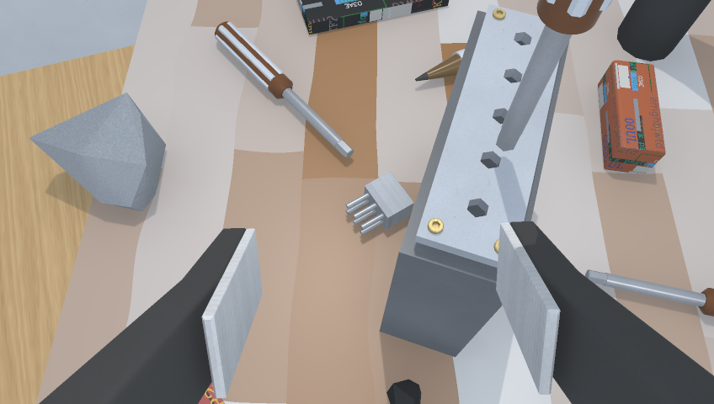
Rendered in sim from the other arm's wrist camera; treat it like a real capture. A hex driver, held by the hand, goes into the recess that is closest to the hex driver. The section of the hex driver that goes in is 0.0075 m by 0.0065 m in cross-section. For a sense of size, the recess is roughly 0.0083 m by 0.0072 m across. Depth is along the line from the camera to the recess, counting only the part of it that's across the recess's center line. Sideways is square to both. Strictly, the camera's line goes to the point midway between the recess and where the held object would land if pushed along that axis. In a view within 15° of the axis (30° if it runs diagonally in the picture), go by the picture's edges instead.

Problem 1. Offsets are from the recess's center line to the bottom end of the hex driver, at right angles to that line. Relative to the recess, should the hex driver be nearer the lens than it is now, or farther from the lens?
Nearer

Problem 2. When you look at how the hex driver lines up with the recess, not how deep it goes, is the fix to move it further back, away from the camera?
No

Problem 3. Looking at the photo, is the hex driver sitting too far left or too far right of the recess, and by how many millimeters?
Too far right, 2.3 mm

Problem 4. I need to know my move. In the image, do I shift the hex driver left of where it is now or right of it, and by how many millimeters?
Left of it, 2.3 mm

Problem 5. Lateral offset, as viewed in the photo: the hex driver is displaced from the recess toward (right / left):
Right

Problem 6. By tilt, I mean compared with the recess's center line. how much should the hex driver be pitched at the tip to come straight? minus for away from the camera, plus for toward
+3°

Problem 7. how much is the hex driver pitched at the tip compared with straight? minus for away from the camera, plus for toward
-3°

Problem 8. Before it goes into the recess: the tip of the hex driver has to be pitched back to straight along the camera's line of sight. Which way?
Toward the lens
